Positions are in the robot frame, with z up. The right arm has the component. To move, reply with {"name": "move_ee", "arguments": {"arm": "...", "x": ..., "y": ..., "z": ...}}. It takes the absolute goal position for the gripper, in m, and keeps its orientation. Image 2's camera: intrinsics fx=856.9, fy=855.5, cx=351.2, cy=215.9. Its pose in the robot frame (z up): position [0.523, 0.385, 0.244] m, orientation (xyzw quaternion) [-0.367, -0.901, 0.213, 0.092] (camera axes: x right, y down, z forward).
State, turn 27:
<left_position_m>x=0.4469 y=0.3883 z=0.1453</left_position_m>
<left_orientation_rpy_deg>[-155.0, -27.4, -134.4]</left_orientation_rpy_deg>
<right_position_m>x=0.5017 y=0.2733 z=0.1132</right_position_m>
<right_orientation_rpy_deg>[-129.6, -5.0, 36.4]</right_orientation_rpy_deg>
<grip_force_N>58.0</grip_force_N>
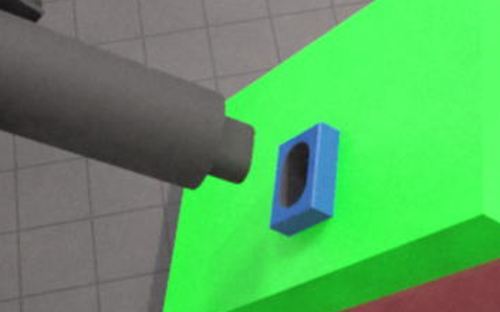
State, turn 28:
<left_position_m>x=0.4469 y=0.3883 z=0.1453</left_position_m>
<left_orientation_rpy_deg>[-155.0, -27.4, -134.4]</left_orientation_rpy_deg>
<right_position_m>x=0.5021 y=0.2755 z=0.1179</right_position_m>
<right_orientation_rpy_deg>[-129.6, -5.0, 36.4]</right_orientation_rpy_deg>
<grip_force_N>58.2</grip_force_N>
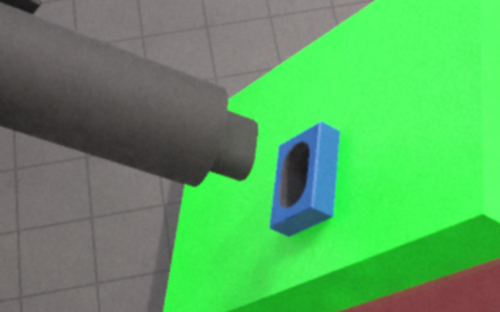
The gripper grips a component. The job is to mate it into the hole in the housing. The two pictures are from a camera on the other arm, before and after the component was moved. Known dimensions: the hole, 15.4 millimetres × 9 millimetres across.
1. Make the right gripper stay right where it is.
{"name": "move_ee", "arguments": {"arm": "right", "x": 0.5021, "y": 0.2755, "z": 0.1179}}
